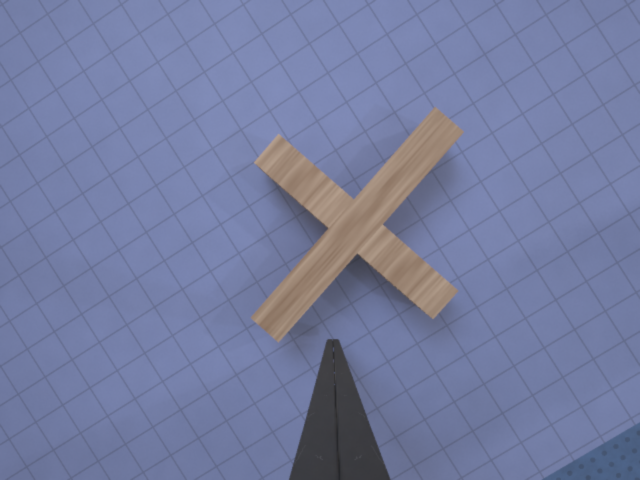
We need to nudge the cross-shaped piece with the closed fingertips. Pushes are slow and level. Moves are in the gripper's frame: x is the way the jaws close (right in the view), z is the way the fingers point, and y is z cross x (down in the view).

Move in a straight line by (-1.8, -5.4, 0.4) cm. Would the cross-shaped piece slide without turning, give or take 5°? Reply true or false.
false

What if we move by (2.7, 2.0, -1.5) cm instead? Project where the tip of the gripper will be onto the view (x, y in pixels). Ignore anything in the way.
(396, 401)

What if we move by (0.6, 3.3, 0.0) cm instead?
(346, 406)
